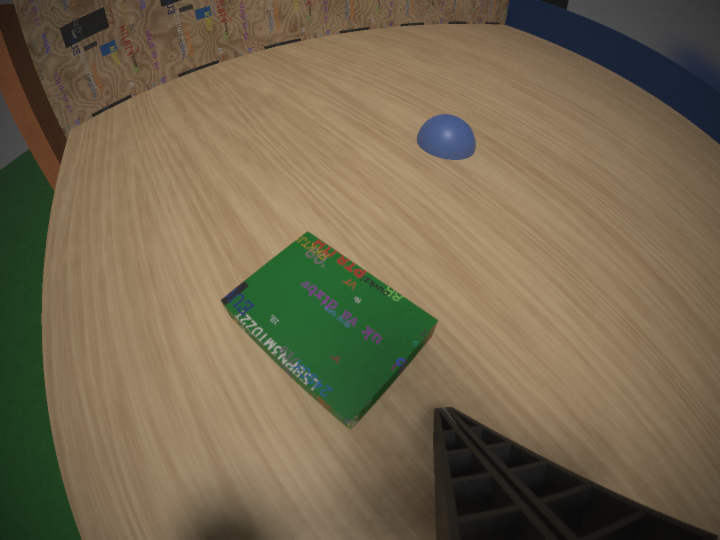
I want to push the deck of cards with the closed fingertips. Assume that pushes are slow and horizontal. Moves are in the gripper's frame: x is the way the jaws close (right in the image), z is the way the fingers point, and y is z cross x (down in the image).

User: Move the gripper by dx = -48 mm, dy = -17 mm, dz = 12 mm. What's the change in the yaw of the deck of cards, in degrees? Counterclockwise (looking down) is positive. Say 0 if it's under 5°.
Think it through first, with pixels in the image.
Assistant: The push goes from [442, 424] to [330, 385].
In the image, it goes mostly left.
The center of mass is at [325, 320].
The push's line passes below the center of mass.
Pushing left, below the center of mass, turns it clockwise.
Answer: -19
